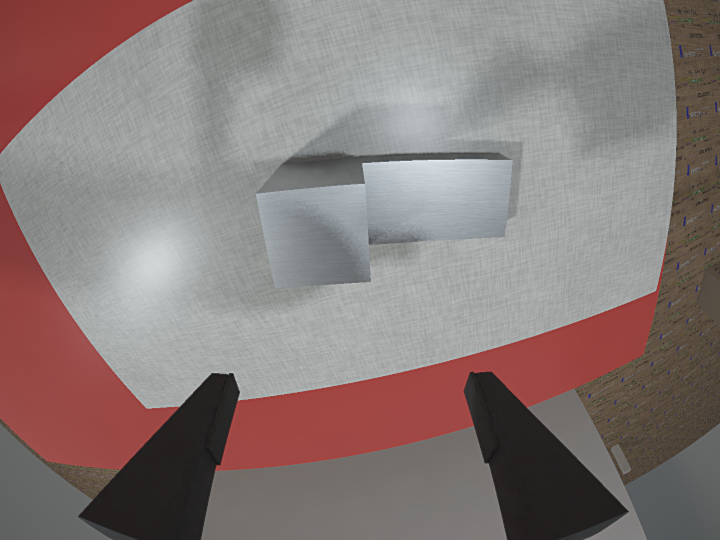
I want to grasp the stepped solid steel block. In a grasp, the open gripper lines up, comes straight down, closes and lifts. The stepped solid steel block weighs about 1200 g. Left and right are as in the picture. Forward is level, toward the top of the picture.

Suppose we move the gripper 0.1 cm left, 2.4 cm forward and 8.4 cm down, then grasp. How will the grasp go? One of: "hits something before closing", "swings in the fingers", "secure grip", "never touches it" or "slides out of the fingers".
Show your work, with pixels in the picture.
Open fingertips: (272, 215) and (425, 215)
Their height above the table: 2.3 cm
Way in: clear.
The fingers overlap it by 2.8 cm from their tips.
Width at the pads: 4.3 cm
Once gripped, the pads press on it head-on.
Weight: about 1200 g
Center of mass: (363, 209), 2.1 cm horizontally from the middle of where it's gripped
The pads can hold that.
Answer: secure grip
